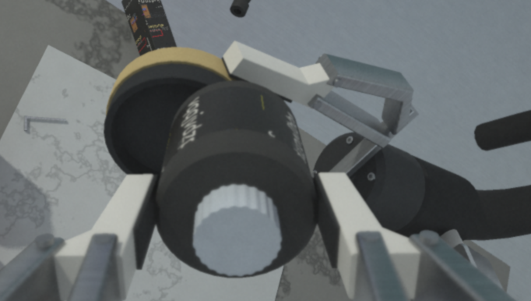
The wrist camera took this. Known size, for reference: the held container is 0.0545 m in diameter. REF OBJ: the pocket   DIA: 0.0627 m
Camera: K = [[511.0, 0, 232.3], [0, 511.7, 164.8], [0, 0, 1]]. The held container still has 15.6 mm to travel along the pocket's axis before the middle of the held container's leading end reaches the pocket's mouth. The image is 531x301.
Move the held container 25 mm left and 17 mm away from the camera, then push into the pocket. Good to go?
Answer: Not yet. Swing the held container's back end 11° away from the camera, pivoting on its leading end. Then make that move, and push it straight in.
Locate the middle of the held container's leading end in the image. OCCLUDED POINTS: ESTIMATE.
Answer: (234, 139)
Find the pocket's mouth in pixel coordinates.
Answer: (178, 141)
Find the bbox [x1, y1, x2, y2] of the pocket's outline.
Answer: [111, 83, 244, 190]
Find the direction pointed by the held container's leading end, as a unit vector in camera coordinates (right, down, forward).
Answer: [-0.01, -0.50, 0.87]
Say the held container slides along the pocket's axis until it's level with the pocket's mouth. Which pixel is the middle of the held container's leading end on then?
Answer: (235, 118)
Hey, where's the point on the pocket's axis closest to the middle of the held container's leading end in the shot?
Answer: (174, 163)
